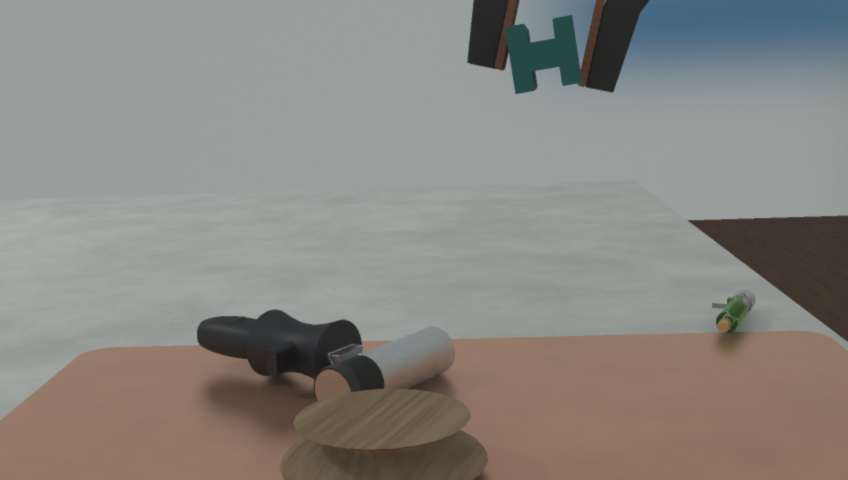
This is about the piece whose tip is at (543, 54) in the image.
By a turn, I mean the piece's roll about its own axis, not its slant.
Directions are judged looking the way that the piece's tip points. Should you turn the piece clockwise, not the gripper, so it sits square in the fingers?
no
